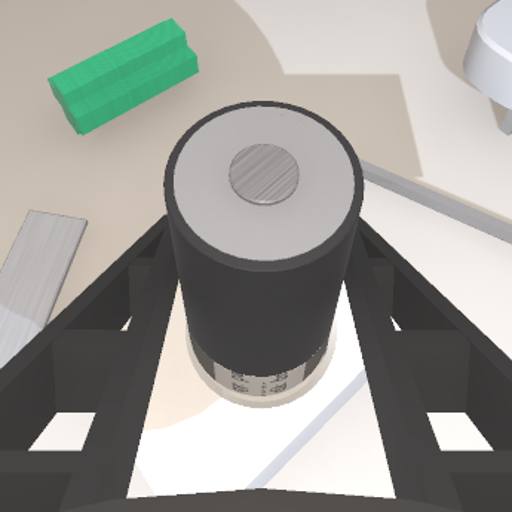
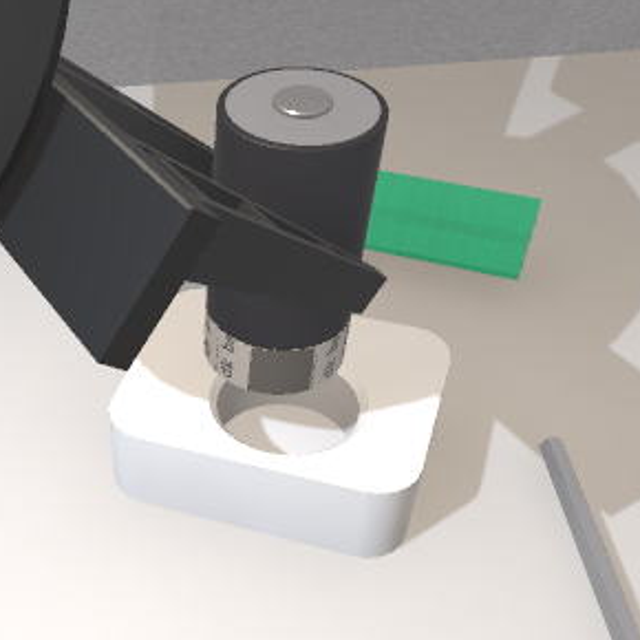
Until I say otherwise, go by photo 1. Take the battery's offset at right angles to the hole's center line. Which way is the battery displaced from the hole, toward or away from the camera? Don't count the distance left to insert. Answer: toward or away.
toward
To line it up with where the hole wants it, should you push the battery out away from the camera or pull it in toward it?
Push out
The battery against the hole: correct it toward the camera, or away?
away
